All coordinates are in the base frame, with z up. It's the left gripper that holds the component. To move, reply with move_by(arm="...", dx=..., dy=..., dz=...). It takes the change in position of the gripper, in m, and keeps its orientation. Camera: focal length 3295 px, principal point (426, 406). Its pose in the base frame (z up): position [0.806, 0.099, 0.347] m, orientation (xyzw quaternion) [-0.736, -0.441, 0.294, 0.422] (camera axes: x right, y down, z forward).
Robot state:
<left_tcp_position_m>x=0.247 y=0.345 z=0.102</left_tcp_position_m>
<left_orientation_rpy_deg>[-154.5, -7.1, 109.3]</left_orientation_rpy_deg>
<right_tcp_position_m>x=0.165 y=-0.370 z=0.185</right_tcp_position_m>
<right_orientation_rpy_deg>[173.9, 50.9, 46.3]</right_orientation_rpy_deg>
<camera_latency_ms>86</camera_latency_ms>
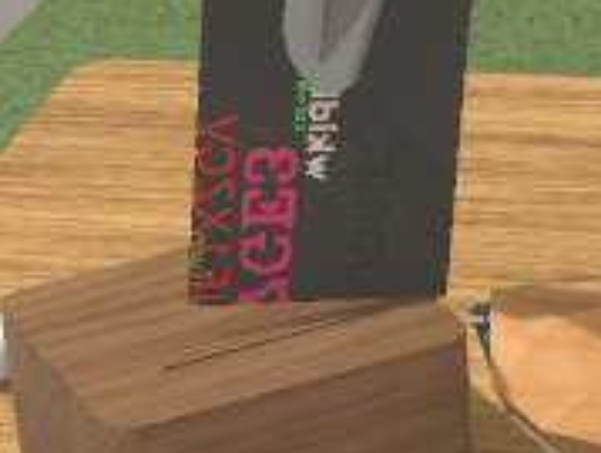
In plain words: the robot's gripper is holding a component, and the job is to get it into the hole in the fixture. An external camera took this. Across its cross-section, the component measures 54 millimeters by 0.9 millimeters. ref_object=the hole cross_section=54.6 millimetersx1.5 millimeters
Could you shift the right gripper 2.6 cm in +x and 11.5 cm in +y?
move_by(arm="right", dx=0.026, dy=0.115, dz=0.000)
